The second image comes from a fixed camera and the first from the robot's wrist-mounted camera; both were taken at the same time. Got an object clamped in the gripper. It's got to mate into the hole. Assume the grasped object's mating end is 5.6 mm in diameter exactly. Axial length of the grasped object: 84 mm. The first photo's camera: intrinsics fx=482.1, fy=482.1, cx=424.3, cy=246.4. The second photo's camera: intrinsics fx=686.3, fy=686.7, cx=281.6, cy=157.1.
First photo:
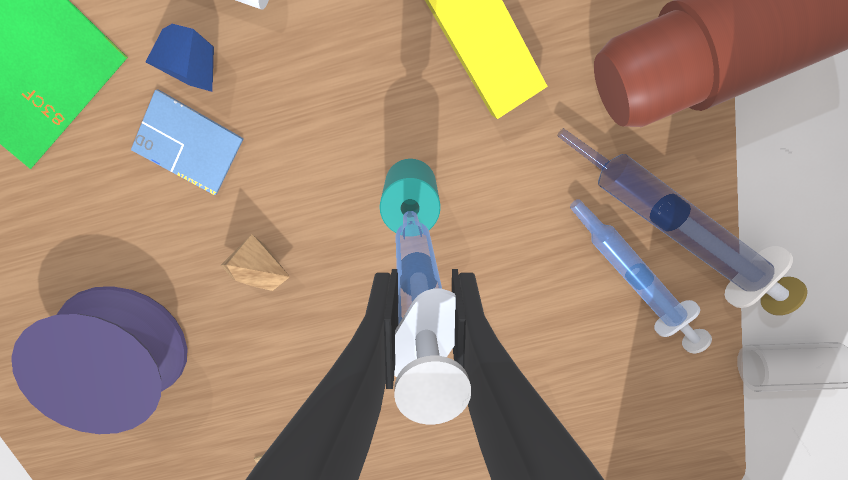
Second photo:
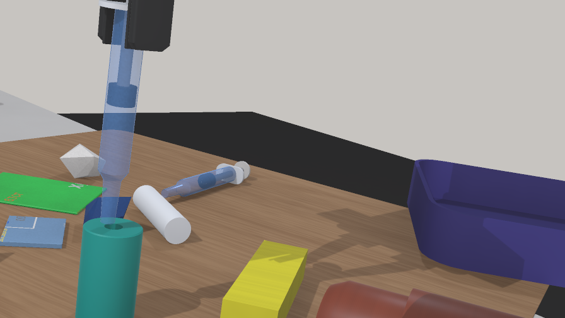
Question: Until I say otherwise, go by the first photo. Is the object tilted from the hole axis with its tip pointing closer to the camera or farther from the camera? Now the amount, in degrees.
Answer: closer, 1 deg

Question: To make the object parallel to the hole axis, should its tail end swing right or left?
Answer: left

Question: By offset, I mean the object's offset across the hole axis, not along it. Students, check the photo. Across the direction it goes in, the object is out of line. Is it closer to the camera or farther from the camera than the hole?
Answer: Farther

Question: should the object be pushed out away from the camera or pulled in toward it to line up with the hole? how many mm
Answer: pulled in toward the camera, 2 mm
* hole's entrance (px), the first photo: (410, 208)
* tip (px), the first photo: (410, 217)
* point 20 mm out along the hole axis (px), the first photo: (409, 229)
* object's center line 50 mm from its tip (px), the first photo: (419, 290)
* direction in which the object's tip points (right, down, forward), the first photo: [-0.07, -0.37, 0.93]
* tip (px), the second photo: (107, 221)
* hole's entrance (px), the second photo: (113, 226)
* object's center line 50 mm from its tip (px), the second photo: (125, 67)
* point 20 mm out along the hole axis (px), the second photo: (119, 167)
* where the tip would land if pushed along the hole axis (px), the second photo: (107, 227)
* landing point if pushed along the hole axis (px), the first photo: (410, 215)

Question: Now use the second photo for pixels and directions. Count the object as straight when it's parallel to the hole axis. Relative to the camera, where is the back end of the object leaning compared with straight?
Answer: Toward the camera

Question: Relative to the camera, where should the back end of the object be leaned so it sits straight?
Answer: Away from the camera
